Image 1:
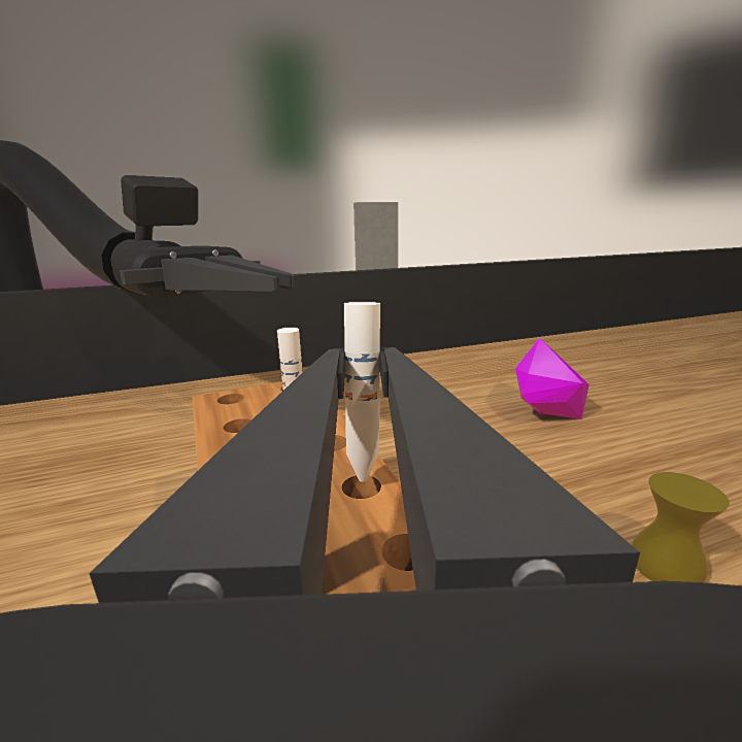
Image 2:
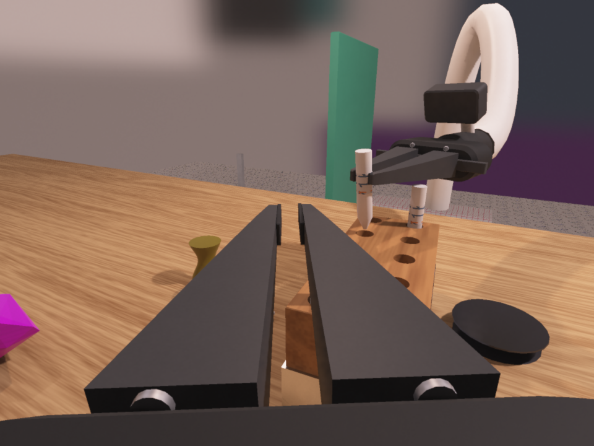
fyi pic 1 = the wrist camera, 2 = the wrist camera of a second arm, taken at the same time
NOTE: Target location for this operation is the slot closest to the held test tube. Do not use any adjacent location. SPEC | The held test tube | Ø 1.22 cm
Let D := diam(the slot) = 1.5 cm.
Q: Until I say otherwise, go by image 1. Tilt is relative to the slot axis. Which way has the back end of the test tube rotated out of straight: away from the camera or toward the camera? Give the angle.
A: Away from the camera, 7°

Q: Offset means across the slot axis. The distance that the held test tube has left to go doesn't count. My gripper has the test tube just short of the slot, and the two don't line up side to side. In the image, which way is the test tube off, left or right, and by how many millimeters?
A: Right, 1 mm

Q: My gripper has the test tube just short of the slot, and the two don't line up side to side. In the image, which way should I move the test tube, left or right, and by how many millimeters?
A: Left, 1 mm

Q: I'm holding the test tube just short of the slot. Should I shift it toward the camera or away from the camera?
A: I should shift it away from the camera.
